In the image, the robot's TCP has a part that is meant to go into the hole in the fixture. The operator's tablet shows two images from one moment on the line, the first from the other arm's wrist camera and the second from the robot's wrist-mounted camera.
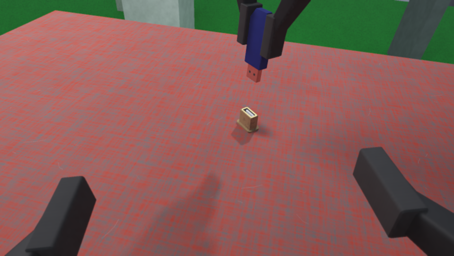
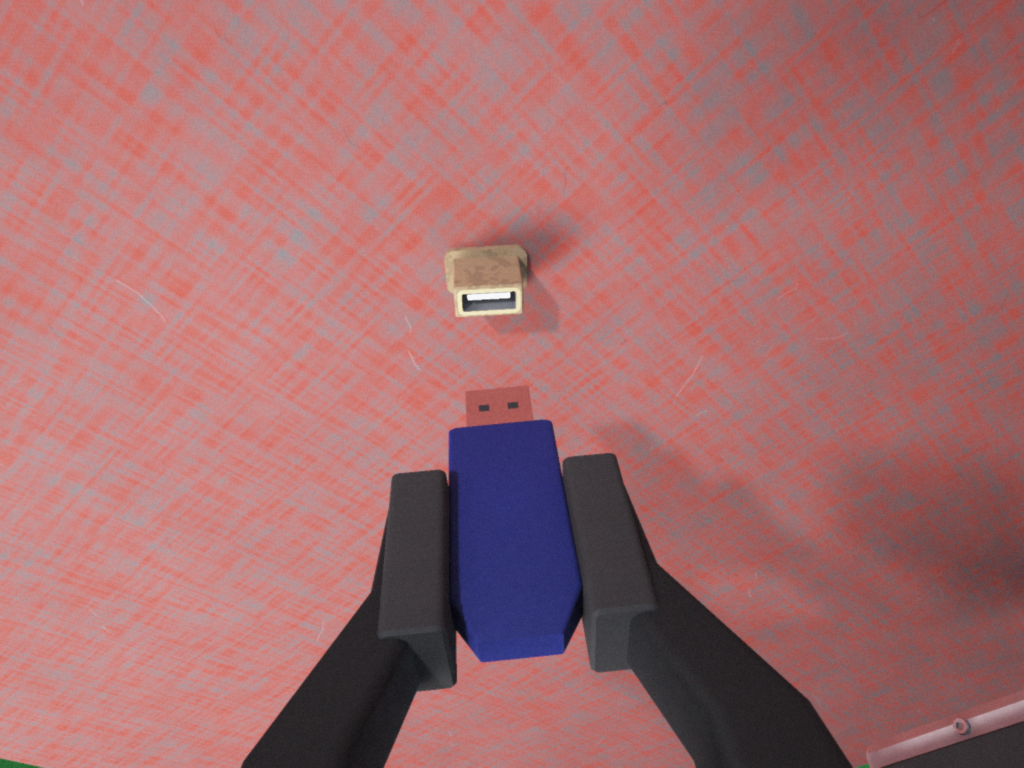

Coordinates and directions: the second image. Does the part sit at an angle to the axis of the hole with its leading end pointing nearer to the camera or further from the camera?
further
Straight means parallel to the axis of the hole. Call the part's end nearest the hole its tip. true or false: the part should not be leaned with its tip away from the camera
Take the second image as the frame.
true
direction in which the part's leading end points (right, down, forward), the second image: [-0.08, -0.61, 0.79]
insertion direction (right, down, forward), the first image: [-0.05, 0.77, 0.64]
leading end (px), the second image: (497, 396)
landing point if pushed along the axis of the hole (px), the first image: (249, 112)
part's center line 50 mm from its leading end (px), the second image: (520, 633)
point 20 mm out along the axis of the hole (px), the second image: (493, 355)
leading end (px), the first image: (253, 79)
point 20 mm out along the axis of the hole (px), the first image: (251, 92)
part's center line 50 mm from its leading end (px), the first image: (263, 13)
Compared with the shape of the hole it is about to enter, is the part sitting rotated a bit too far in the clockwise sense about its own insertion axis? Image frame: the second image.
No
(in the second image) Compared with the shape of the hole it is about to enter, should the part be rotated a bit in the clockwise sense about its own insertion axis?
Yes
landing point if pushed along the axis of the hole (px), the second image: (489, 301)
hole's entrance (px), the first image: (249, 112)
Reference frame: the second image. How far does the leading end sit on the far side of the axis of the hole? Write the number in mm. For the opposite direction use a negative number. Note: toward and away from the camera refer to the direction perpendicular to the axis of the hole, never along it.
0.0
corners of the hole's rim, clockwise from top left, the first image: (242, 109), (247, 107), (255, 115), (251, 117)
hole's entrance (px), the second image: (489, 301)
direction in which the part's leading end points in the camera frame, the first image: [-0.09, 0.78, 0.62]
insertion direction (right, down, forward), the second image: [-0.07, -0.65, 0.76]
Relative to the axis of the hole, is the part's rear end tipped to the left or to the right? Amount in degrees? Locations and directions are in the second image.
0 degrees
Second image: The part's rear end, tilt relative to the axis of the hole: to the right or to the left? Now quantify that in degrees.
0 degrees
